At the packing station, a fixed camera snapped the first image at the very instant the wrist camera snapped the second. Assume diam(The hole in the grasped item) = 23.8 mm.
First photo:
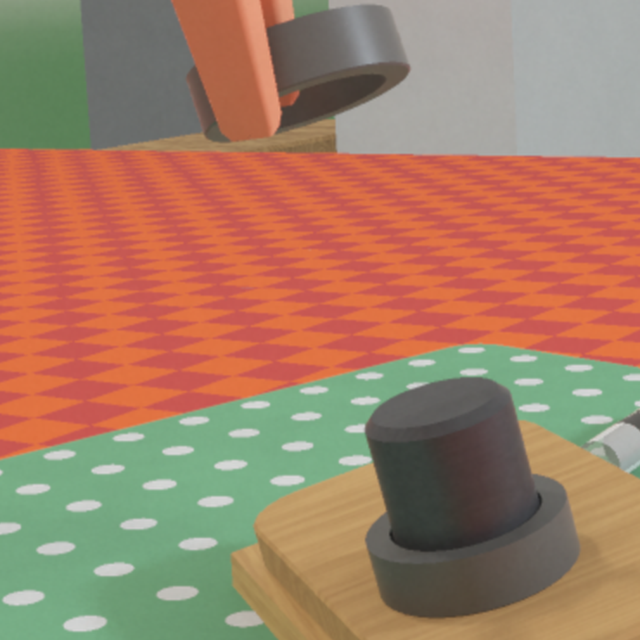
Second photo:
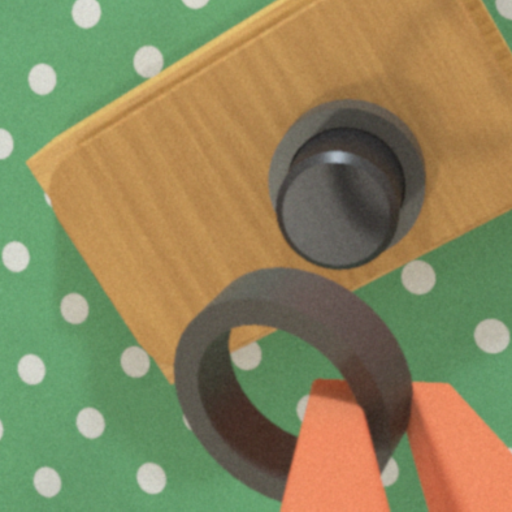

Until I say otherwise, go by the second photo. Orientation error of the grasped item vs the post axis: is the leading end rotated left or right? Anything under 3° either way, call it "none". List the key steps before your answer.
Leading end at (305, 369)
10 mm back along its center line: (272, 411)
If it were straight, that would be at (294, 405)
The difference has a component of 19.2 px left
At about 7.84 px/mm, that's 19.2 / 7.84 = 2.4 mm
Its back end leans asin(2.4 / 10) = 14° that way, so its leading end points right
Final answer: right
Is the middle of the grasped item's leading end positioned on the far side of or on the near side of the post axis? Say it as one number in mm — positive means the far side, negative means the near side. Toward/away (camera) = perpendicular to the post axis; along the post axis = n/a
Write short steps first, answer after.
The second photo: leading end at (305, 369), post at (335, 214)
The first photo: leading end at (308, 104), post at (434, 401)
Let g be the gap along the axis, d the offset away from the second photo's camera, and s the offset to the right in the second photo
s ≈ 2.6 mm
In the second photo it looks 21.3 mm out along the axis: 0.33 g + 0.94 d - 0.02 s = 21.3
In the first photo it looks 45.9 mm out along the axis: 0.95 g + 0.15 d - 0.26 s = 45.9
Solving: g = 48.1 mm, d = 5.8 mm
Final answer: +5.8
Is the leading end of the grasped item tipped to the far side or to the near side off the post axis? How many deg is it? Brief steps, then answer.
Leading end at (305, 369)
10 mm back along its center line: (272, 411)
If it were straight, that would be at (294, 405)
The difference has a component of 14.9 px to the far side
At about 6.98 px/mm, that's 14.9 / 6.98 = 2.1 mm
Its back end leans asin(2.1 / 10) = 12° that way, so its leading end points to the near side
Final answer: 12° to the near side
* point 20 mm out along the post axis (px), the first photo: (400, 275)
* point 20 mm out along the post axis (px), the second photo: (323, 252)
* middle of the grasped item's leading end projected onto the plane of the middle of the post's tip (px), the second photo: (340, 248)
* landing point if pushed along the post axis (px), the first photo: (392, 411)
